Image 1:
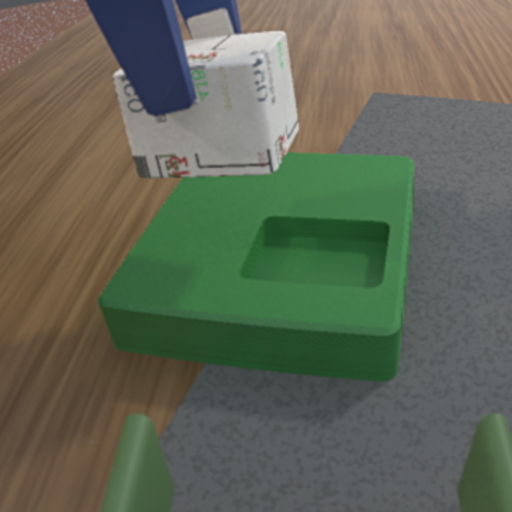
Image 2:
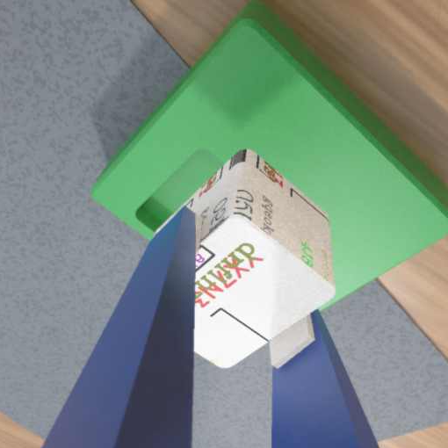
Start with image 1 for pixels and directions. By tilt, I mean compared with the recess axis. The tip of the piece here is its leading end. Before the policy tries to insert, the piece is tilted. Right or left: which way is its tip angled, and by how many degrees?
Right, 3 degrees

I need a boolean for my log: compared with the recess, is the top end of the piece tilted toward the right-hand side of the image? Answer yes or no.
no

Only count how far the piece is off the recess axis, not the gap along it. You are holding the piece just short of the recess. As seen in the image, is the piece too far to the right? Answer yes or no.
No

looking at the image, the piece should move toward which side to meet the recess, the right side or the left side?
the right side

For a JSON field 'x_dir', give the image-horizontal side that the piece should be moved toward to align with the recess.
right

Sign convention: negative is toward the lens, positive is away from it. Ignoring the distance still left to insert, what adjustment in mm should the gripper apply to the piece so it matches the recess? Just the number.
-8.6

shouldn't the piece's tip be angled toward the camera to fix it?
no

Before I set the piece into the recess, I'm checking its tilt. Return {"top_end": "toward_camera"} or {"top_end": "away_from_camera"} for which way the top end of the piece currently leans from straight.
{"top_end": "away_from_camera"}

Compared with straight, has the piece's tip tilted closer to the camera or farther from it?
Closer to the camera.
